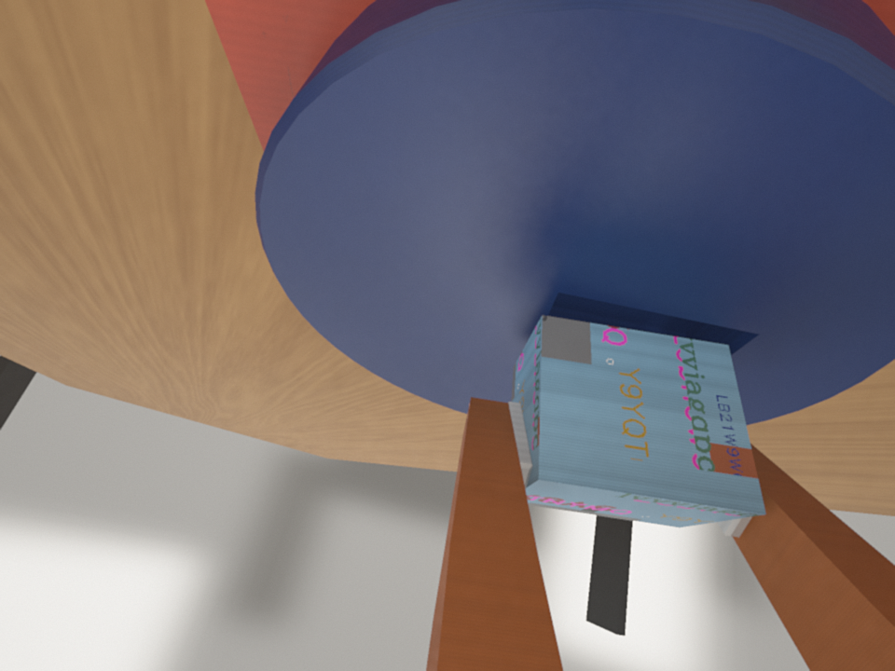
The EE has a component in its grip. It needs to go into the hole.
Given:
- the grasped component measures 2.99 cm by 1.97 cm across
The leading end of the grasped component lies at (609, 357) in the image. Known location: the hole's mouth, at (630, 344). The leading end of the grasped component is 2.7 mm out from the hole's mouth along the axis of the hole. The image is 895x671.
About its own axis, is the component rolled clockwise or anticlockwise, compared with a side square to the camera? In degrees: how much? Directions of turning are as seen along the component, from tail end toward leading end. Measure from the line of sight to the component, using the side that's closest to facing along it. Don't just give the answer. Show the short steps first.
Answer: Across its leading end, its midline runs from (526, 344) to (691, 370)
Square to the camera, that would run from (524, 360) to (705, 353)
So it's rolled about 25° clockwise
Answer: Clockwise, 25 degrees
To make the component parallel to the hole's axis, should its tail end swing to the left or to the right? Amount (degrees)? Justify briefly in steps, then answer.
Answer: Leading end at (609, 357)
20 mm back along its center line: (616, 472)
If it were straight, that would be at (603, 469)
The difference has a component of 13.5 px to the right
At about 7.0 px/mm, that's 13.5 / 7.0 = 1.9 mm
Its tail end leans asin(1.9 / 20) = 5° that way, so its leading end points to the left
Answer: Left, 5 degrees
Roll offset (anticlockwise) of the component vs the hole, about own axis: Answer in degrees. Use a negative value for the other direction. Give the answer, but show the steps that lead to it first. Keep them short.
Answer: Across its leading end, its midline runs from (526, 344) to (691, 370)
Matched to the hole, that would run from (524, 346) to (694, 368)
So it's rolled about 4° clockwise
Answer: -4
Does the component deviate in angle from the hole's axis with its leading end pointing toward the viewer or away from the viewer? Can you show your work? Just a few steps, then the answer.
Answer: If it were straight, the component would be seen about 60° from end-on
It's seen about 63° from end-on
Its tail end leans 63 - 60 = 3° away from the viewer, so its leading end points toward the viewer
Answer: Toward
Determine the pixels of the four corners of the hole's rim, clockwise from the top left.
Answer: (558, 292), (759, 334), (688, 387), (531, 352)
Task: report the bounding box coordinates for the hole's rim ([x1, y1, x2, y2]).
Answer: [531, 292, 759, 387]
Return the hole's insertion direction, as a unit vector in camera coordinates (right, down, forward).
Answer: [0.23, -0.84, 0.49]
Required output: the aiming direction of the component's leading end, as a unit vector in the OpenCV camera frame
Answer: [0.13, -0.86, 0.49]
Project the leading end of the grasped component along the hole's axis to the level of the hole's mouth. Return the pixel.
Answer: (609, 344)
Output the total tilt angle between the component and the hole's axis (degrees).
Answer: 6 degrees
